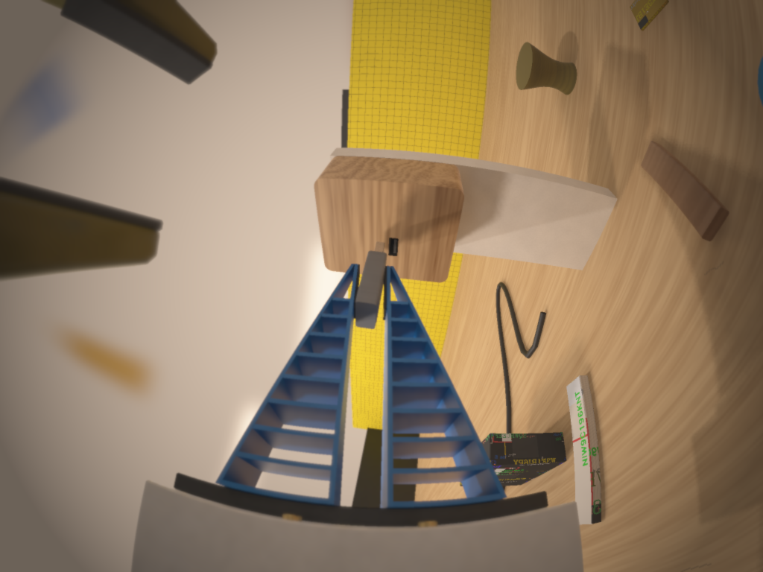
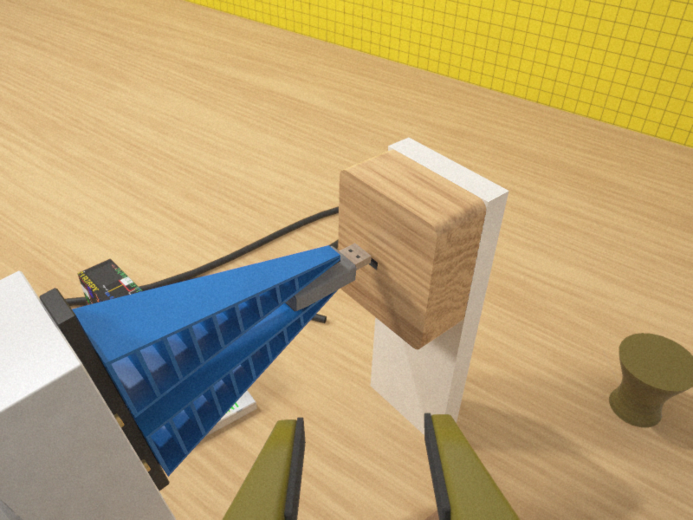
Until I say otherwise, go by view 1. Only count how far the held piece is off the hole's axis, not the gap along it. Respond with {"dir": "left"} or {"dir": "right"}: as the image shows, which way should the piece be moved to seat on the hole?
{"dir": "right"}
